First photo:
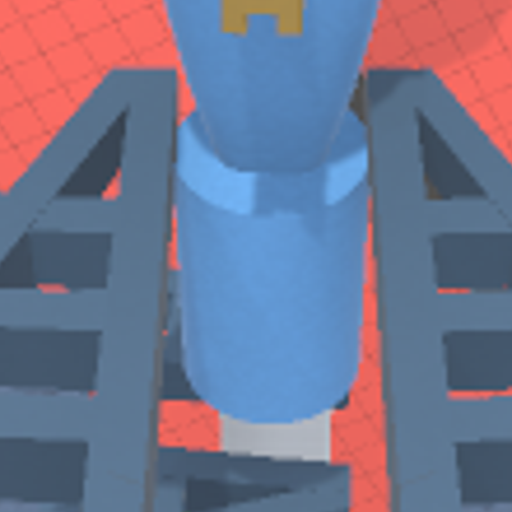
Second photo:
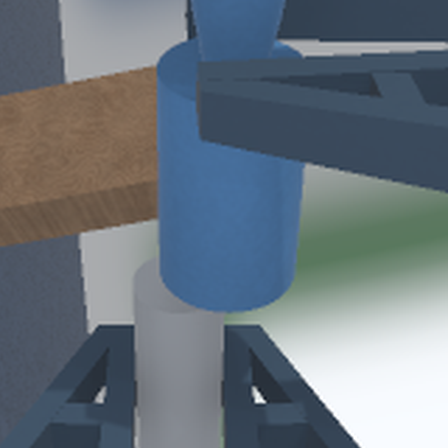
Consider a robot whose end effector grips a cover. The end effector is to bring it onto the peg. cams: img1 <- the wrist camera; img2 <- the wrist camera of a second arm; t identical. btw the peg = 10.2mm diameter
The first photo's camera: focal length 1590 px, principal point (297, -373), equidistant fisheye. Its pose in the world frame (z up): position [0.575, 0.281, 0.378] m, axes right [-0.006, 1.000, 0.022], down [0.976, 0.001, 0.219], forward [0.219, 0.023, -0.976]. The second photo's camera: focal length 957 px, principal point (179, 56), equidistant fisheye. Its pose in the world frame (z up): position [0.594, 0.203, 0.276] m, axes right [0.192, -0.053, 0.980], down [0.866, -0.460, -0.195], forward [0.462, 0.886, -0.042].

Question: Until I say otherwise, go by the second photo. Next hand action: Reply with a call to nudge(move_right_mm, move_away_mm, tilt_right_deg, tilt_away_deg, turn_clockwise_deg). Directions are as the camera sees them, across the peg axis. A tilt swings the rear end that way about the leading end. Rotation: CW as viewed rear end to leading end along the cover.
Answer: nudge(-5.2, 0.0, 0, 0, 0)
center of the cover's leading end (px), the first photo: (271, 359)
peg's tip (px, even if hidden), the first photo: (275, 328)
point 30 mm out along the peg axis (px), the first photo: (276, 66)
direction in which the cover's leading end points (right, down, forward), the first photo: [-0.01, 0.92, 0.40]
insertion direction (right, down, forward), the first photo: [-0.01, 0.92, 0.40]
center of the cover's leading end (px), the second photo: (227, 269)
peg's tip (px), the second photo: (179, 282)
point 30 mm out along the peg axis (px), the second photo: (179, 33)
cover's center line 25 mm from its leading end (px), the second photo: (234, 62)
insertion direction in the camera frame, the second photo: [0.00, 0.89, 0.46]
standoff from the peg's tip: 2 mm
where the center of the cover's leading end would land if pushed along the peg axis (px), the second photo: (226, 282)
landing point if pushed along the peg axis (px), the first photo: (271, 373)
